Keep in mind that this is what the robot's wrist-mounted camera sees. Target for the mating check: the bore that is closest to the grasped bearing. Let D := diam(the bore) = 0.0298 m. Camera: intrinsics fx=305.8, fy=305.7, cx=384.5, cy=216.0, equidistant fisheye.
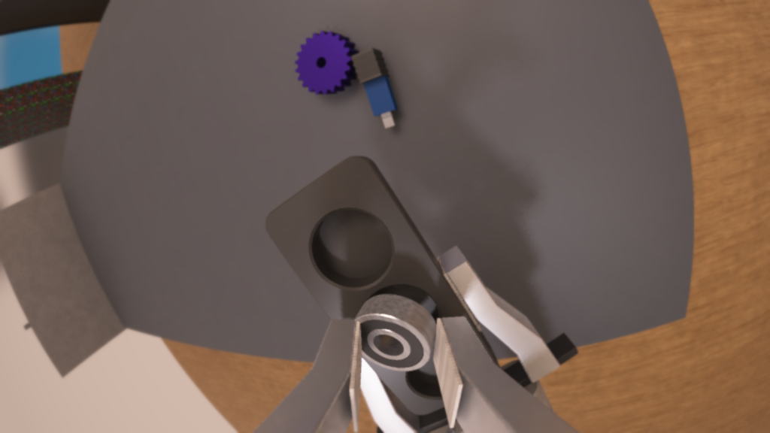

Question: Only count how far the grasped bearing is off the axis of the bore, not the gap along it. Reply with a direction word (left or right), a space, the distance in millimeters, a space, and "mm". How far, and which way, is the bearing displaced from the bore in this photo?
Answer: left 1 mm
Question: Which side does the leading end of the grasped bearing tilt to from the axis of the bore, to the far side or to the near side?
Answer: near side
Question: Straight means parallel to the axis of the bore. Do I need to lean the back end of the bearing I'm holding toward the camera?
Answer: Yes.
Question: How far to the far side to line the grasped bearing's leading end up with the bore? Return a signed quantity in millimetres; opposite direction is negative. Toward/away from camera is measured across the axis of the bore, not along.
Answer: 2
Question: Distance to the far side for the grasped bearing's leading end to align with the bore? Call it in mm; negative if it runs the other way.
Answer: 2
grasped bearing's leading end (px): (398, 325)
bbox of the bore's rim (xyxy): [362, 286, 438, 351]
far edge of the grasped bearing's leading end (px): (400, 350)
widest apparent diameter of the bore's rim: 76 px
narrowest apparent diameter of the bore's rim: 64 px
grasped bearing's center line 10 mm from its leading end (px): (388, 344)
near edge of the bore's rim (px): (400, 286)
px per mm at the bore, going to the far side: 2.2
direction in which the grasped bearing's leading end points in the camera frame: [0.34, -0.43, 0.84]
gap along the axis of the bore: 7 mm
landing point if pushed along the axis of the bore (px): (398, 315)
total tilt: 23°
